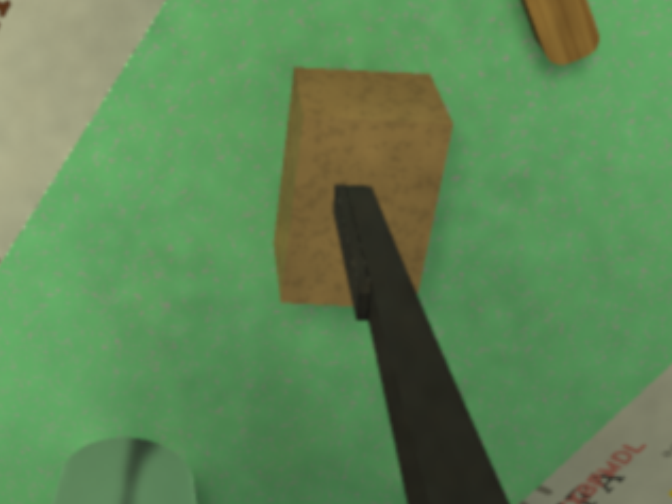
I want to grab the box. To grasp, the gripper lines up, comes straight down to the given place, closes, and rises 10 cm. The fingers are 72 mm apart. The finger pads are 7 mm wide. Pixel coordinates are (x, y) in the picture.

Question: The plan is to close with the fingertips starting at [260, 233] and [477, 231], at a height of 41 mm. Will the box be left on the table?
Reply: Yes
